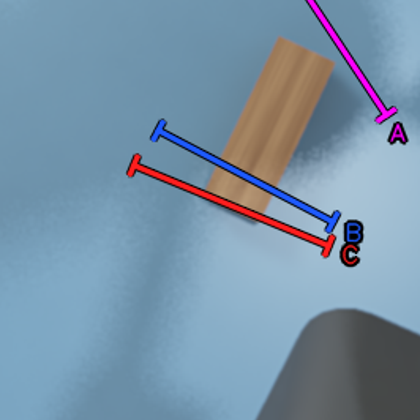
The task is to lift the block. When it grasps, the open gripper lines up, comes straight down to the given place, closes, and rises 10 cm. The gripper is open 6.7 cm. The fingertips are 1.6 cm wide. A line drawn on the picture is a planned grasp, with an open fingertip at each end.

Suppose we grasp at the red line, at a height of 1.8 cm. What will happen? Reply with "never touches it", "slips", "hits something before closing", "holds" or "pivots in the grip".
never touches it
